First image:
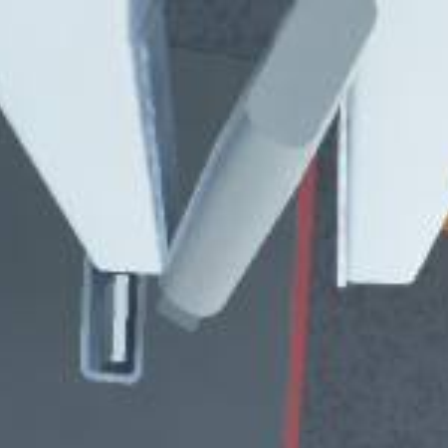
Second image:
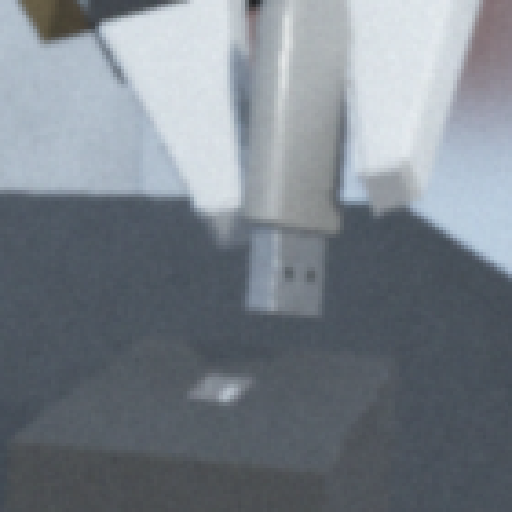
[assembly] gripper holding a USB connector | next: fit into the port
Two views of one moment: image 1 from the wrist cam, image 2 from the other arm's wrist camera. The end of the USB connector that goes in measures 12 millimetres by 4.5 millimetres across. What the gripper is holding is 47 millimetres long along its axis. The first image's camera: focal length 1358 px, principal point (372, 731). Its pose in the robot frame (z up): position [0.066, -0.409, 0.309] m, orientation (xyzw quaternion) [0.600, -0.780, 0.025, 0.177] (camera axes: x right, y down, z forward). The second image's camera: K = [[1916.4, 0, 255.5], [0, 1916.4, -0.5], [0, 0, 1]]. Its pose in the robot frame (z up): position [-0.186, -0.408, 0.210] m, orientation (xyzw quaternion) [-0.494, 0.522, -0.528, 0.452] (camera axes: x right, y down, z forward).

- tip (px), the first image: (198, 275)
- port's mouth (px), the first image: (113, 316)
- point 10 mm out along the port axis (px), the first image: (125, 305)
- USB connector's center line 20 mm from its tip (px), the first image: (237, 201)
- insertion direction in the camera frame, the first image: [-0.31, -0.17, 0.94]
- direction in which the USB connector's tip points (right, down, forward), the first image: [-0.31, 0.03, 0.95]
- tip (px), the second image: (283, 314)
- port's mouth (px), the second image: (220, 388)
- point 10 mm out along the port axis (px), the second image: (224, 317)
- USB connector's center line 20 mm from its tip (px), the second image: (294, 172)
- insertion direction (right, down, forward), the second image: [-0.05, 1.00, 0.03]
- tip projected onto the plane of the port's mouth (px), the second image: (279, 387)
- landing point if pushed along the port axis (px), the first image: (181, 288)
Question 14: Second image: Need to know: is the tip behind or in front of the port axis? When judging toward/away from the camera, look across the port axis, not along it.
behind
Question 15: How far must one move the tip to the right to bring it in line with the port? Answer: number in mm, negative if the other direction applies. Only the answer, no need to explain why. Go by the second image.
-8.3
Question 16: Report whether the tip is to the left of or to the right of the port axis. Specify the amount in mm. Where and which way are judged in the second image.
right, 8.3 mm
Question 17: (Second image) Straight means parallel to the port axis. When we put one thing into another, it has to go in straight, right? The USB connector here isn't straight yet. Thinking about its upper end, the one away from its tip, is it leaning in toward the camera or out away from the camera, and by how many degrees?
Out away from the camera, 11.7 degrees.
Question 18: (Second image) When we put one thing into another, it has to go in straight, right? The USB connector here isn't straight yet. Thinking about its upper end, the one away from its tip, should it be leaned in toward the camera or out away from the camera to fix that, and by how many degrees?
In toward the camera, 11.7 degrees.
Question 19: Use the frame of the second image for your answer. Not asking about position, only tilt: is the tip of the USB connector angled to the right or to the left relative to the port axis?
left
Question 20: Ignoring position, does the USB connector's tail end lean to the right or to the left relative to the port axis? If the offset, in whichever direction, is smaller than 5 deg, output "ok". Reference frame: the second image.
ok
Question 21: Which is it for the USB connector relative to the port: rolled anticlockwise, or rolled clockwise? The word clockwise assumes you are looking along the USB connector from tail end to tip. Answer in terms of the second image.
clockwise
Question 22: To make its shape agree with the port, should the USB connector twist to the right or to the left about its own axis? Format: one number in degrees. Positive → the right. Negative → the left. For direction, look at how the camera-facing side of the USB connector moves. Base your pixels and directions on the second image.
+25.8
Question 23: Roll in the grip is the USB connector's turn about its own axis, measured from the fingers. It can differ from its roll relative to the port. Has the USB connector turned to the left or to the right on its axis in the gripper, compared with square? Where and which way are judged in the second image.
left
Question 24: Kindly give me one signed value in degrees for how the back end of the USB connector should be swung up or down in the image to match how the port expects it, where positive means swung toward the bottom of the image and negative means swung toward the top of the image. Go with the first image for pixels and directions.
+11.8°
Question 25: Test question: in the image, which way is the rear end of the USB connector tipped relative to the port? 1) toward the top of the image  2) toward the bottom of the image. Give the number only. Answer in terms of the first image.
1
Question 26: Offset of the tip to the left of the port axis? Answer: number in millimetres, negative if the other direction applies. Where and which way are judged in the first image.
-7.9
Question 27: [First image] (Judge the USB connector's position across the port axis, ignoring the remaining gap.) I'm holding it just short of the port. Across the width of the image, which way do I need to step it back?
To the left.
